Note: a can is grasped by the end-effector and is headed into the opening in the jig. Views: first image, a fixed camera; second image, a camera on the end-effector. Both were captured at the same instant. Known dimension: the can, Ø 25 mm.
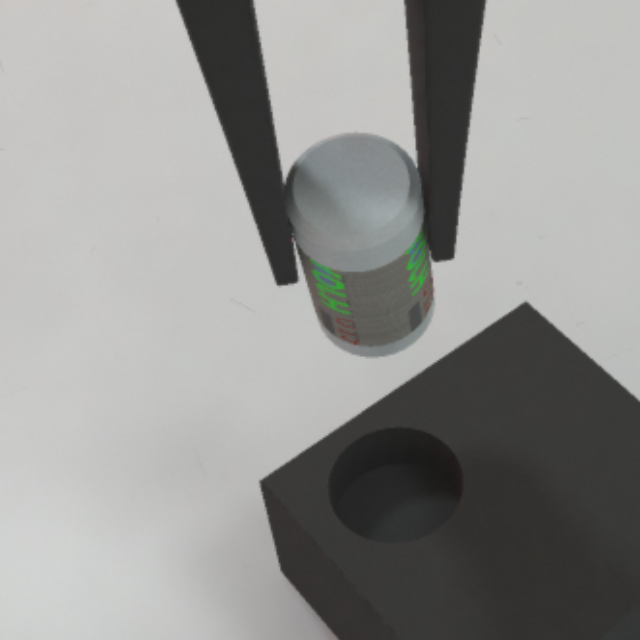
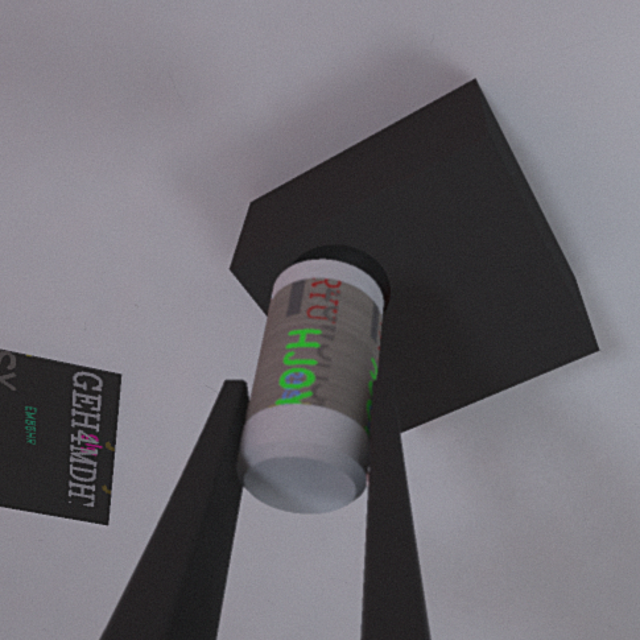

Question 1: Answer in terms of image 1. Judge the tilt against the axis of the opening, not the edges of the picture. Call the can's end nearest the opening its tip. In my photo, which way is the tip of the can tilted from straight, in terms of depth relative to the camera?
Away from the camera
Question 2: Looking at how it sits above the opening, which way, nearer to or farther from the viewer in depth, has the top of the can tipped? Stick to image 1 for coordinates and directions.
Toward the viewer
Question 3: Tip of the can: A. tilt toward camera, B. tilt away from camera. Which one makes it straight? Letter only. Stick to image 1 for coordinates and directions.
A
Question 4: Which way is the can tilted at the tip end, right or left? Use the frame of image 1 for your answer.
Right
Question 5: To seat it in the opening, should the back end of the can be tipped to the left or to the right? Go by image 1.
right
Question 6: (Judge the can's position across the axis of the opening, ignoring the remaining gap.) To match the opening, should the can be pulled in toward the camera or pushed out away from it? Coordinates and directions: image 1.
Pulled in
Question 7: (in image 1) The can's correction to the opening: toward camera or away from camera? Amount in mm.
Toward camera, 21.8 mm.
